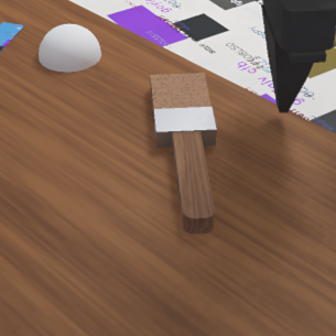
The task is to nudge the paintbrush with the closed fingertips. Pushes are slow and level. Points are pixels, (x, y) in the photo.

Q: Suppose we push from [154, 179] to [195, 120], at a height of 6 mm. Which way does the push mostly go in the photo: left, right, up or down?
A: up

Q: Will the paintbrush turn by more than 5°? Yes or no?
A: No
